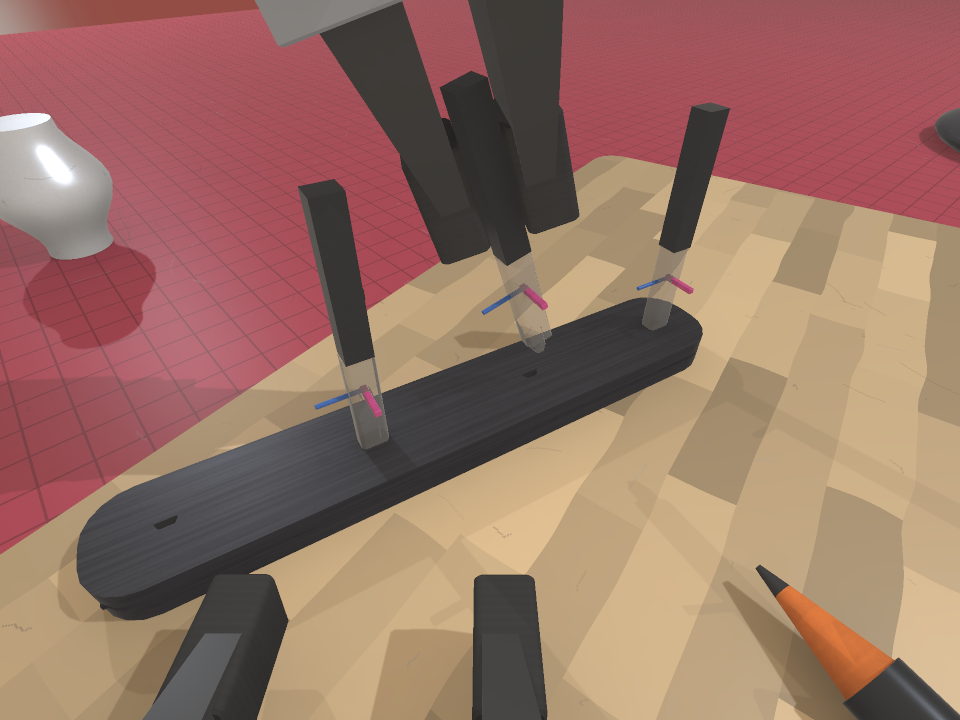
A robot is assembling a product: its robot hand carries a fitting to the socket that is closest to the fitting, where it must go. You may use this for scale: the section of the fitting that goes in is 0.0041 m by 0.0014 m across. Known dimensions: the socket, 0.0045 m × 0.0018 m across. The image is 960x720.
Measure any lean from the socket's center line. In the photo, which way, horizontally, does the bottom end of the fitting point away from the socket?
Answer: Right
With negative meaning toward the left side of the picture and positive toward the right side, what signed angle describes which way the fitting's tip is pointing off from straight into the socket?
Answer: +14°
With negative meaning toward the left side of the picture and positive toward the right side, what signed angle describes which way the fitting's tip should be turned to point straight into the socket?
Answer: -14°
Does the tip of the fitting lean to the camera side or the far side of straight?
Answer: It leans to the far side, by 10°.
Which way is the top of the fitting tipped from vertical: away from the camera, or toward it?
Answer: toward
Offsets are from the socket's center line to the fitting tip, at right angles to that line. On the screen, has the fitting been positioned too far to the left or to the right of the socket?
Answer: It has been positioned too far to the right.
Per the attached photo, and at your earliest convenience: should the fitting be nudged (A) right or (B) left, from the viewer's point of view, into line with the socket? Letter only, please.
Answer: B
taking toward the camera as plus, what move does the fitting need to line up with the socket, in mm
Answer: -2.8 mm
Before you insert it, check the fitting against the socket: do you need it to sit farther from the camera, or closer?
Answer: Farther
